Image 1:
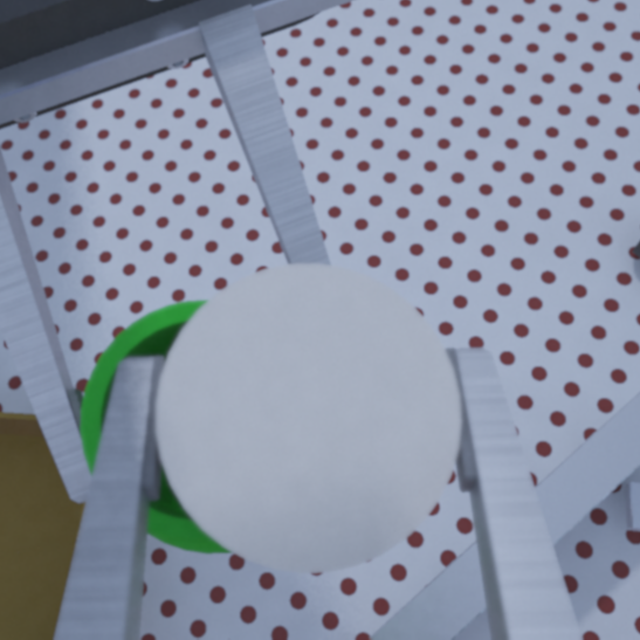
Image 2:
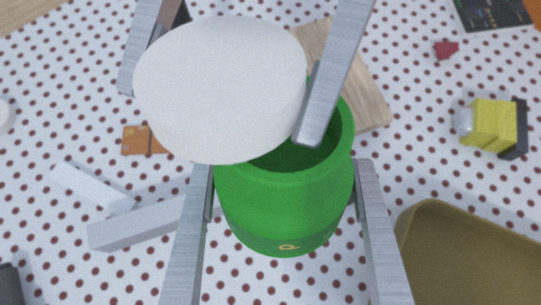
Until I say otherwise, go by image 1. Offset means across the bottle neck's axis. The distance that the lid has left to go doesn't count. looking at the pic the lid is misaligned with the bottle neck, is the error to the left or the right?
to the right

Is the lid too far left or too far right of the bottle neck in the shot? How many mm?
Right, 15 mm

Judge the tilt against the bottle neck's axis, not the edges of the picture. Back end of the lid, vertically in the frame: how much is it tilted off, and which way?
3°, down

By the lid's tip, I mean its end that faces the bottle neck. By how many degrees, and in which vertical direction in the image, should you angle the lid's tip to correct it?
3° down

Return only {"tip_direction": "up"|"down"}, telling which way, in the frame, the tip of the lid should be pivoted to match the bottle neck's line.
{"tip_direction": "down"}

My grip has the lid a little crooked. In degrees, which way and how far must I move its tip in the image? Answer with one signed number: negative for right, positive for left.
-3°
